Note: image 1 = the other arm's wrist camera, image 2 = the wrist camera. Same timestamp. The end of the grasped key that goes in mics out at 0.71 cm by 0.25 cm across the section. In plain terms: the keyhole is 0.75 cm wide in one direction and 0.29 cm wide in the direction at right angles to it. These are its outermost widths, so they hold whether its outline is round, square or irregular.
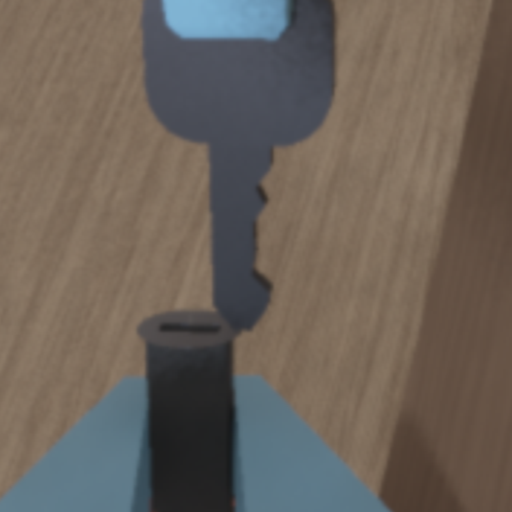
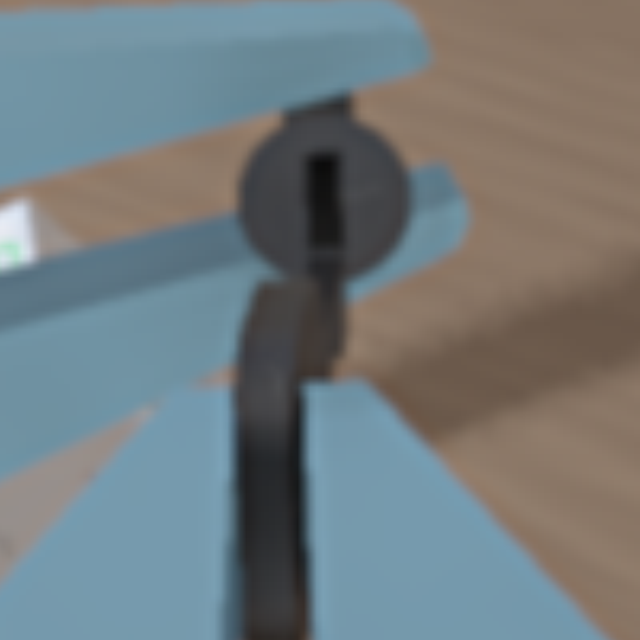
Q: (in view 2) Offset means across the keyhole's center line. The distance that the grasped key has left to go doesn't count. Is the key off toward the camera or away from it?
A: away

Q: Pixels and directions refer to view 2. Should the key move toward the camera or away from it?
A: toward

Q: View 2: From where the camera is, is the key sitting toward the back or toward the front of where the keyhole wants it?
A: back

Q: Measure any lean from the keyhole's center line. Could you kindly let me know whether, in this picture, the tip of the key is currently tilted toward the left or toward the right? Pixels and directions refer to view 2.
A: The tip is tilted toward the right.

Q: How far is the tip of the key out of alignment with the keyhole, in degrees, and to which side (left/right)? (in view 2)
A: 7 degrees, right
